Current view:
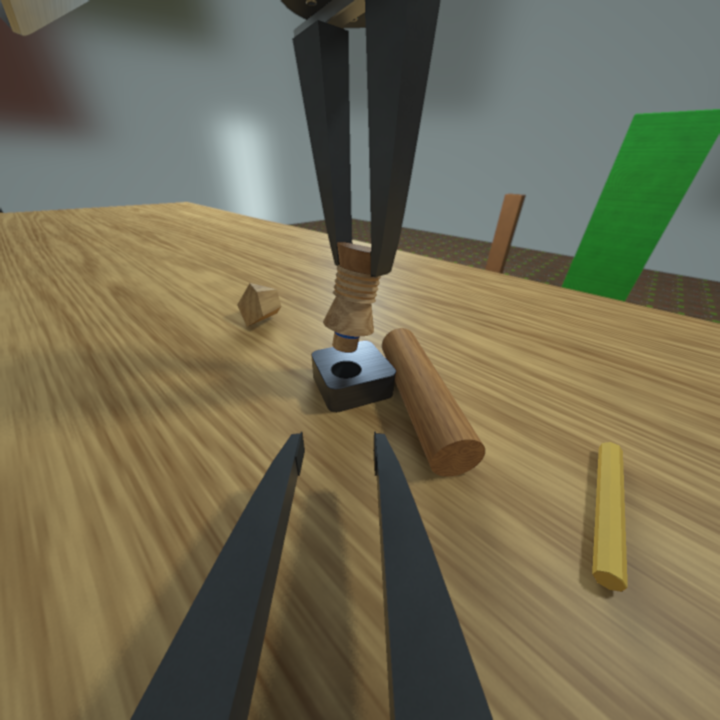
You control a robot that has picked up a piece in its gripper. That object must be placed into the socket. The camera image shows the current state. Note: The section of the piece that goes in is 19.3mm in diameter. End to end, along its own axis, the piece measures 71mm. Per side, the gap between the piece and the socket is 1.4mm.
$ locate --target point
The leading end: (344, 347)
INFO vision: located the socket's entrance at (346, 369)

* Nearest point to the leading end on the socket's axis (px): (346, 356)
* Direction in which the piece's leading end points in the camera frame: [-0.19, 0.88, 0.44]
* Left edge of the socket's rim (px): (331, 369)
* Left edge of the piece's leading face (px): (332, 345)
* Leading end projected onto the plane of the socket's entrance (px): (344, 359)
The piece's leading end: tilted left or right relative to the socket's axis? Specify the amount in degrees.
Left, 10.1°
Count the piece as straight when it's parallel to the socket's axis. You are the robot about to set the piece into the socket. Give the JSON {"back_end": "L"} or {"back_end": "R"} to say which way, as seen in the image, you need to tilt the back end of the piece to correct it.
{"back_end": "L"}
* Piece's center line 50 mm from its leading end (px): (357, 281)
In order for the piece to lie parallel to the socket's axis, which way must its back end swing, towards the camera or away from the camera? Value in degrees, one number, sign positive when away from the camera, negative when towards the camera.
-7.1
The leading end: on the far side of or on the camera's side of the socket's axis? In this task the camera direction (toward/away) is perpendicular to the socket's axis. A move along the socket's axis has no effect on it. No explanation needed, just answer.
Far side
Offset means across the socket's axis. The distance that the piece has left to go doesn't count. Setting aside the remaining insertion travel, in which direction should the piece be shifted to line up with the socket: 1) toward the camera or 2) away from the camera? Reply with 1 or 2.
1
